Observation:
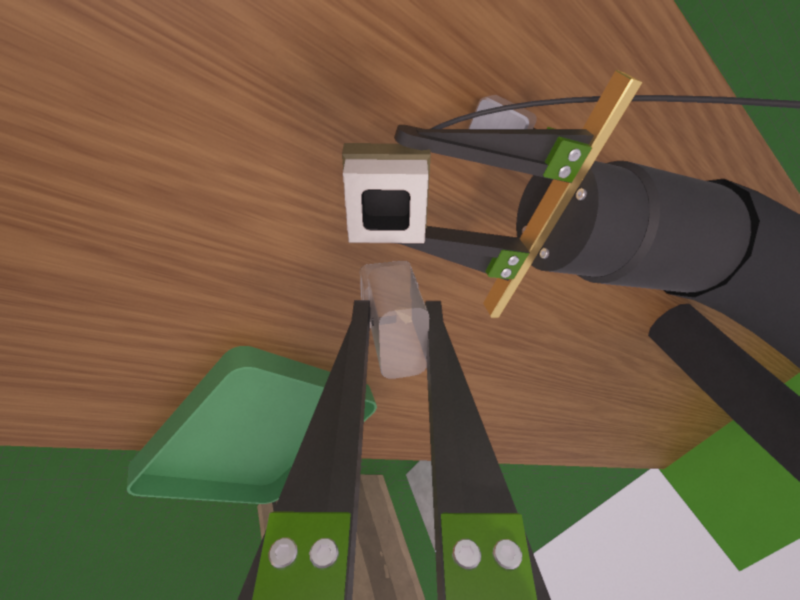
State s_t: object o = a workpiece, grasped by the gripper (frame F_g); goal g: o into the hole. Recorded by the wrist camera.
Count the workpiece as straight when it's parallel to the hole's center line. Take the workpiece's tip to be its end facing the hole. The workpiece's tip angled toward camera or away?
away
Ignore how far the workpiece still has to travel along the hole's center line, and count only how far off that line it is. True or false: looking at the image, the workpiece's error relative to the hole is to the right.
True
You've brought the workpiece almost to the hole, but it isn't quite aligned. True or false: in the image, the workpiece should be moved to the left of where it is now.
True
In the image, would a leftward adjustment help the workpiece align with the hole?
Yes
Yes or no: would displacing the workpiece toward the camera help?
Yes
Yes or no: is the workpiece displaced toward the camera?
No
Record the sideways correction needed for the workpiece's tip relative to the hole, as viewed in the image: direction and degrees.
Right, 11.0°
